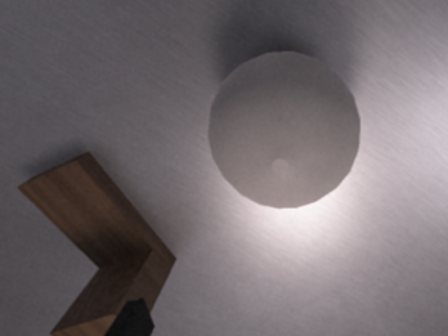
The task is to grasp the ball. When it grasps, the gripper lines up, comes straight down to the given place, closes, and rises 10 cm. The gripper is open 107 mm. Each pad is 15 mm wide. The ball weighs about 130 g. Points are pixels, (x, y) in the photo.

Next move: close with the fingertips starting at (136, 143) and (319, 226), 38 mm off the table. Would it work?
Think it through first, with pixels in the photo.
Way in: clear.
The fingers overlap it by 16 mm from their tips.
They only catch its edge, so the first finger pushes it aside.
Answer: No
